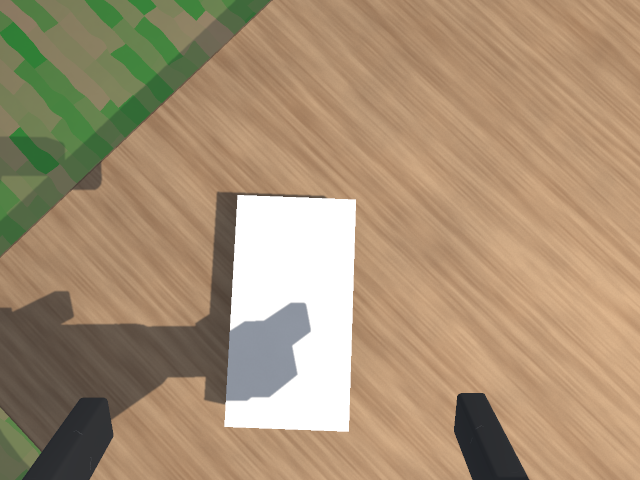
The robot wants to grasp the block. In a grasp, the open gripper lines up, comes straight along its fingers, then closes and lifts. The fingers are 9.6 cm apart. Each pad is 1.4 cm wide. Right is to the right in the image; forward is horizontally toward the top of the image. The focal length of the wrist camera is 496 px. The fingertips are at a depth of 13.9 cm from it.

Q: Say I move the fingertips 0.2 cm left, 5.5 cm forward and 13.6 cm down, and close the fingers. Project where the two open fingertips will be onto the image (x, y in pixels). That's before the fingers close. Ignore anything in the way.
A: (211, 255) and (381, 254)

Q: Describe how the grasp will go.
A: It's held firmly, and lifts cleanly.

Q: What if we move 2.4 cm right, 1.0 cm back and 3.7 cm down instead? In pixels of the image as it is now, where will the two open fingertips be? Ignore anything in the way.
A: (223, 417) and (494, 414)

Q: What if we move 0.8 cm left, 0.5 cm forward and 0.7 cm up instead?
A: (71, 402) and (429, 398)

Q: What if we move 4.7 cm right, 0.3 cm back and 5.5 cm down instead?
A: (289, 387) and (535, 384)

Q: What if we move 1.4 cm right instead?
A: (160, 414) and (501, 410)
